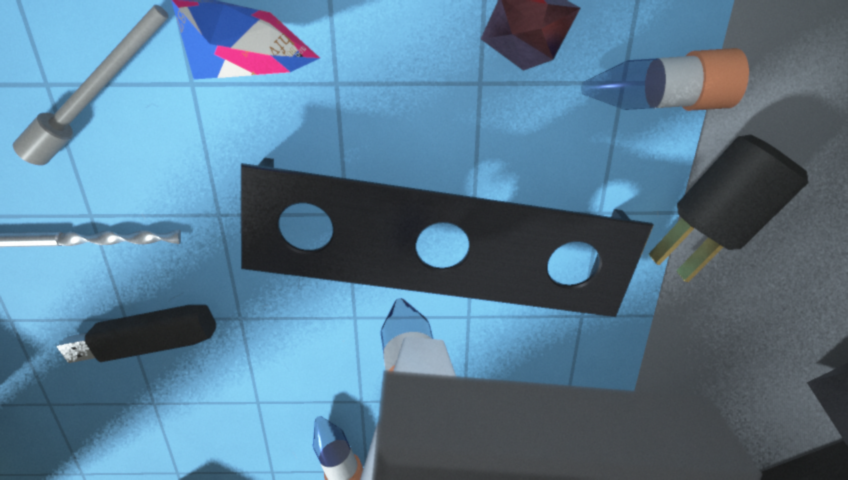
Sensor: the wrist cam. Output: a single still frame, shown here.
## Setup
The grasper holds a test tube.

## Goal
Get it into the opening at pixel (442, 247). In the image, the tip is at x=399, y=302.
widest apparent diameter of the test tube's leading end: 12 px
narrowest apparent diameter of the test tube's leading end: 9 px
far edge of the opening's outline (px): x=442, y=270
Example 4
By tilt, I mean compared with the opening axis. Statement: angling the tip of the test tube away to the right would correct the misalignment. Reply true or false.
true
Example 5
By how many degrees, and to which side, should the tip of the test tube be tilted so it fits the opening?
9° to the right
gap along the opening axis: 15 mm
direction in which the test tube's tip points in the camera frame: [-0.17, -0.52, 0.84]
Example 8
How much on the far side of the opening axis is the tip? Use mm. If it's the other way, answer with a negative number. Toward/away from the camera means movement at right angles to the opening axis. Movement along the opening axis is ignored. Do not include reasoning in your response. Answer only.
9
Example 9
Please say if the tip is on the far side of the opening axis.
yes
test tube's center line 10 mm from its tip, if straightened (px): x=398, y=324
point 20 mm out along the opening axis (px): x=445, y=283
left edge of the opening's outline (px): x=416, y=248
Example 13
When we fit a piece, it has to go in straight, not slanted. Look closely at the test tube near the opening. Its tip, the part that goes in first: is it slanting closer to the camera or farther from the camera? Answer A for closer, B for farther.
A
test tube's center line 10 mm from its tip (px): x=404, y=326
